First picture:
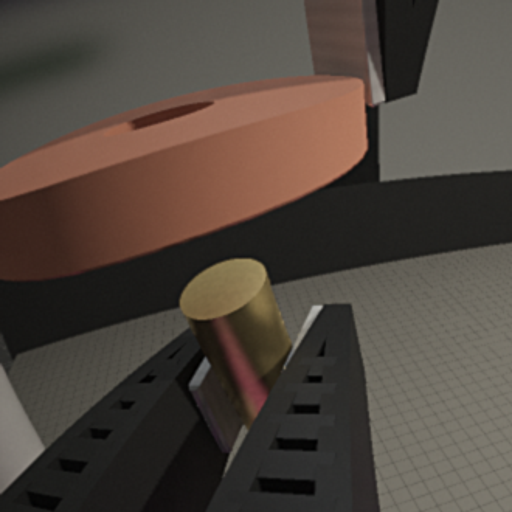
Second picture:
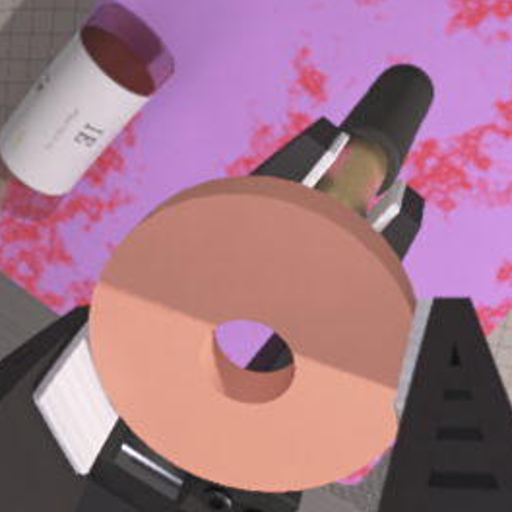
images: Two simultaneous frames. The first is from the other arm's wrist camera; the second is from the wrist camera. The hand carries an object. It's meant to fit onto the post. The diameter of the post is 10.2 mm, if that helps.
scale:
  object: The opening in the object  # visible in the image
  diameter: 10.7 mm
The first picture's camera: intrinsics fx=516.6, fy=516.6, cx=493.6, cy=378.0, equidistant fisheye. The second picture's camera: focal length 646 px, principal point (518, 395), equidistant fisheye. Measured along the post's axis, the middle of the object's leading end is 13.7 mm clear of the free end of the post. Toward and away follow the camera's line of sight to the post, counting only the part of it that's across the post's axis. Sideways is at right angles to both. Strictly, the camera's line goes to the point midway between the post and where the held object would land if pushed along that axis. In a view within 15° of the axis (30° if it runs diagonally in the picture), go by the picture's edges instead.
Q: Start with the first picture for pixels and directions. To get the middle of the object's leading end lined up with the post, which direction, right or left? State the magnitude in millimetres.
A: right, 1.0 mm

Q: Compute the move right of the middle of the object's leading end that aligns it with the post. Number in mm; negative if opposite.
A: 1.0

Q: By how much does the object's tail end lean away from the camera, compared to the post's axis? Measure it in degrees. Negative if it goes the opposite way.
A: 6

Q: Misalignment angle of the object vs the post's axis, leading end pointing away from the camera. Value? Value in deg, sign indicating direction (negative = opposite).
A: -6

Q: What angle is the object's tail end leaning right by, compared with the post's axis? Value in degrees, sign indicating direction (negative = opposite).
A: 7

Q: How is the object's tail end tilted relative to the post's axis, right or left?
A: right

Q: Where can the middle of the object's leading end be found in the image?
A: (170, 179)

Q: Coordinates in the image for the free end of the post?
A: (222, 287)

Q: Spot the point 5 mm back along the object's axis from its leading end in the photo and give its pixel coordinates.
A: (160, 129)

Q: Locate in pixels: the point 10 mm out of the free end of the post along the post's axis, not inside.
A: (191, 208)

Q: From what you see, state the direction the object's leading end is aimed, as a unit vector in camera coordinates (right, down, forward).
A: [-0.03, 0.77, 0.64]

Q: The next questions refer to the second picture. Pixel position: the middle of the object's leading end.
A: (259, 334)

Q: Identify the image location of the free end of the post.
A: (299, 270)

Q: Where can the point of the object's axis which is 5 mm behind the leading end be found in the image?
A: (249, 358)

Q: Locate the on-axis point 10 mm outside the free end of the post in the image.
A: (276, 314)

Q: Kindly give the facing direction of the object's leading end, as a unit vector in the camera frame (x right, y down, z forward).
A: [-0.13, -0.59, 0.80]

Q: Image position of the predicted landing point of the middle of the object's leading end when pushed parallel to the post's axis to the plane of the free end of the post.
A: (292, 271)

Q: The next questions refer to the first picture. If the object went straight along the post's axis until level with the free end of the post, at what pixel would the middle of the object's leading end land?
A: (214, 292)
